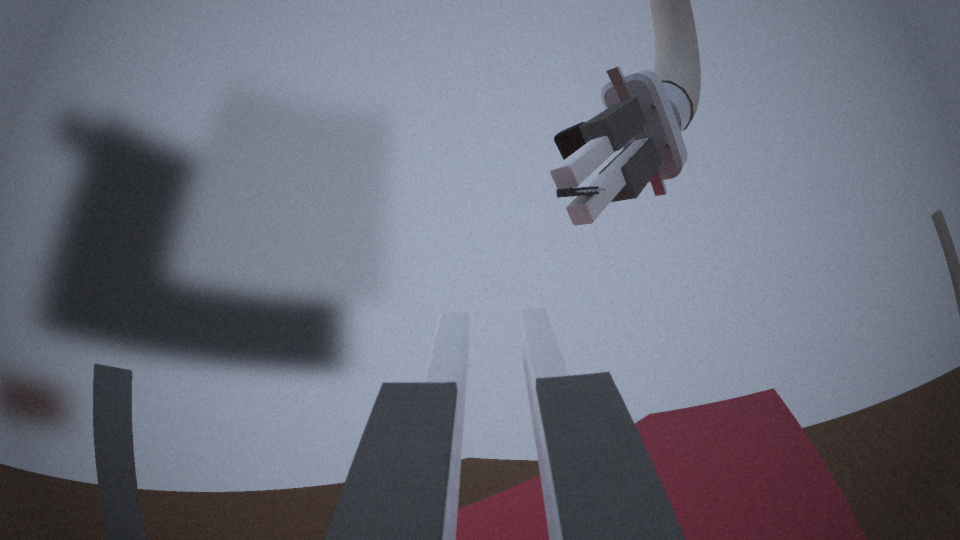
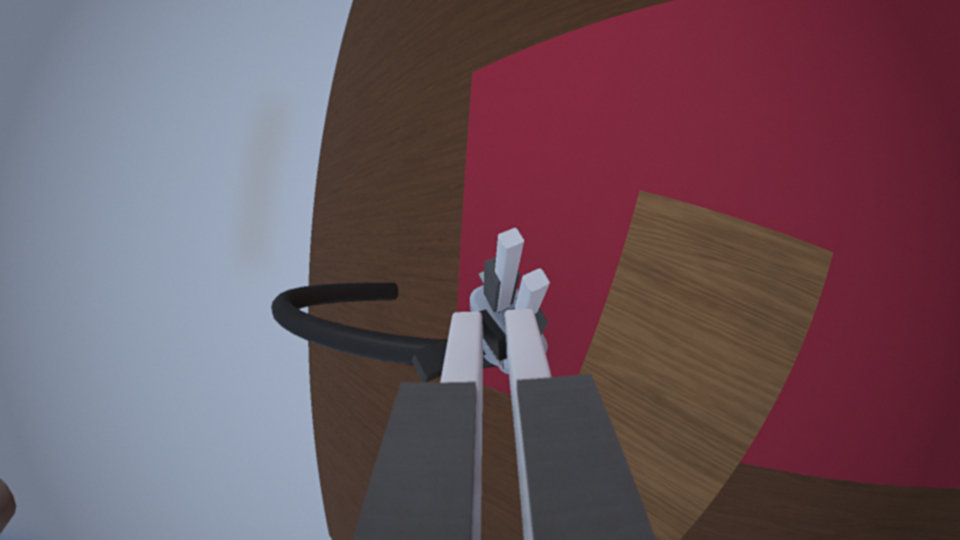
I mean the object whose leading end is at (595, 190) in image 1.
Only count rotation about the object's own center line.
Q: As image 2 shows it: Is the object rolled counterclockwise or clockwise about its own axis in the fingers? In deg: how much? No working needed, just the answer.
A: Counterclockwise, 23 degrees
